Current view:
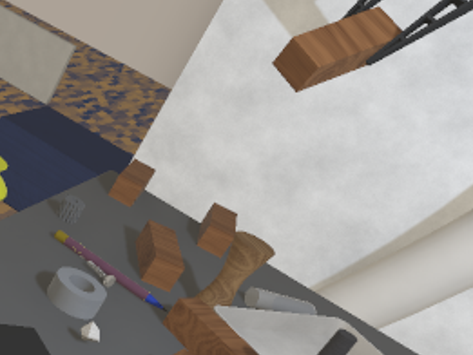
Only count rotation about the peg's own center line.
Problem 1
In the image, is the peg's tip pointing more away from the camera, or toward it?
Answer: Toward

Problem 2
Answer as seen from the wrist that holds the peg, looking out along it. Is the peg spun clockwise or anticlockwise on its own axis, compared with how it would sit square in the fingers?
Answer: Anticlockwise
